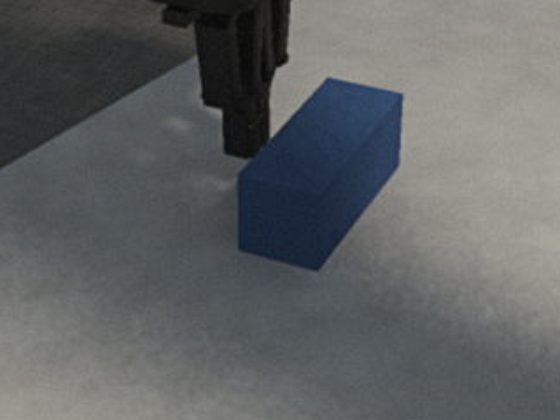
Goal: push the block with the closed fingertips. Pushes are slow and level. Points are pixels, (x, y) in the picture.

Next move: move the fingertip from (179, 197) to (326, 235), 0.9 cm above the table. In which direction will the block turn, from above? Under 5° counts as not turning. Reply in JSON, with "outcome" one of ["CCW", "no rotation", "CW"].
{"outcome": "CCW"}
